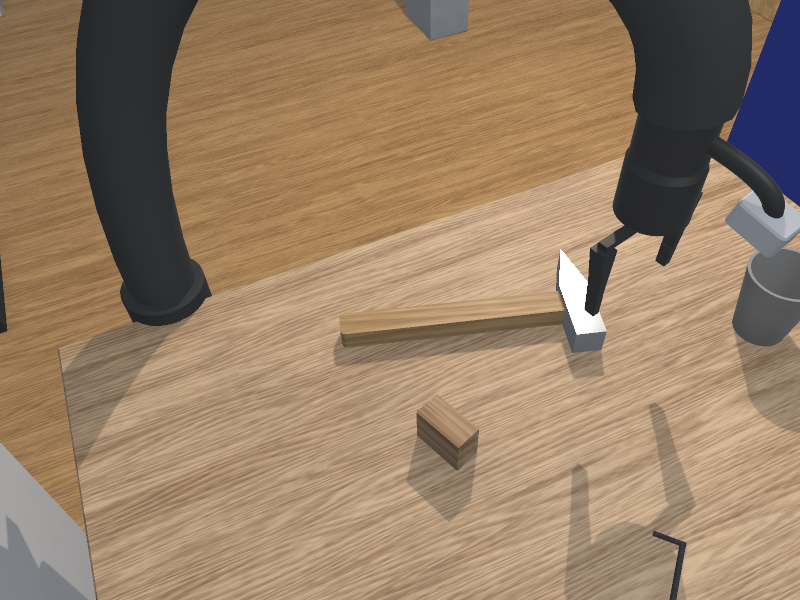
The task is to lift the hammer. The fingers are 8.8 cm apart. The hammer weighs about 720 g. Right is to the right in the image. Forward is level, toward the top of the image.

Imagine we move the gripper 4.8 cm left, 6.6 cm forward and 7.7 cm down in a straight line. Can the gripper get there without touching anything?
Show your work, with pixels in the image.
Path of the gripper's tip: [627, 286] to [552, 290]
Height above the table: 9.2 cm to 1.5 cm
After 10.2 cm, a finger hits the hammer at [524, 307].
Answer: No
